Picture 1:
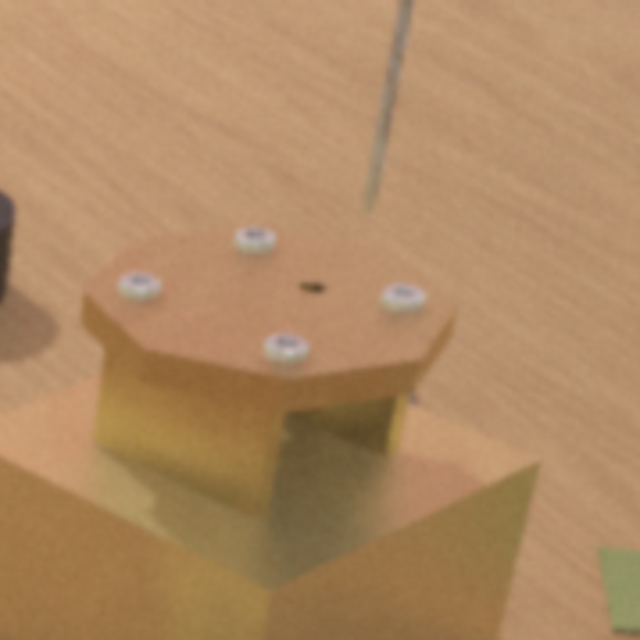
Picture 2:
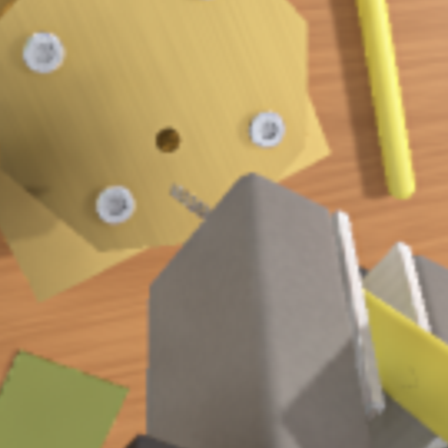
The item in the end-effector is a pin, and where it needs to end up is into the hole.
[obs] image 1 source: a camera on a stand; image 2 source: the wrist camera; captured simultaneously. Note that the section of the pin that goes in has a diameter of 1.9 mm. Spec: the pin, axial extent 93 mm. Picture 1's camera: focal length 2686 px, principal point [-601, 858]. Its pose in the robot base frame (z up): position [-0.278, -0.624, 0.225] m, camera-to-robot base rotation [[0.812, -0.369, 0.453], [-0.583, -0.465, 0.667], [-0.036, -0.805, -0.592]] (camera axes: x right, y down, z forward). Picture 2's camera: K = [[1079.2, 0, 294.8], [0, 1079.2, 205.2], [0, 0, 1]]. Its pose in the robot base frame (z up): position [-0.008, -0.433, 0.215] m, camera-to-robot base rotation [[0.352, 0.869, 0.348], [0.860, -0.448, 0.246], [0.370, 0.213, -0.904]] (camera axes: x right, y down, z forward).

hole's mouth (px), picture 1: [312, 287]
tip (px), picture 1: [366, 217]
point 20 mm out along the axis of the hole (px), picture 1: [336, 154]
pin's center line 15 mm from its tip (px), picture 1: [385, 113]
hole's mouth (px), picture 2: [167, 140]
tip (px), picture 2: [169, 186]
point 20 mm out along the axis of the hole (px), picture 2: [206, 163]
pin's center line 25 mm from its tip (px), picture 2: [223, 226]
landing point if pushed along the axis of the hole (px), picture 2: [150, 171]
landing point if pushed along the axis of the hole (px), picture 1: [352, 291]
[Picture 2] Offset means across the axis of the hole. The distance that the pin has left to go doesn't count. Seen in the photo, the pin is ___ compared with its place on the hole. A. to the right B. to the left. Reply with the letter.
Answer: B
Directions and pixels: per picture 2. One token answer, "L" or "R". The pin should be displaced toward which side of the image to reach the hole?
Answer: R
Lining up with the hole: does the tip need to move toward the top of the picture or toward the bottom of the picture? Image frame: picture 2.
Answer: up
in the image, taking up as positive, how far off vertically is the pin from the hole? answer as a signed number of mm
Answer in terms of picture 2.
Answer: -4.6 mm
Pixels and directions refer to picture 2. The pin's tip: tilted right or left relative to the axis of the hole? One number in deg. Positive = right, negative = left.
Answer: 0
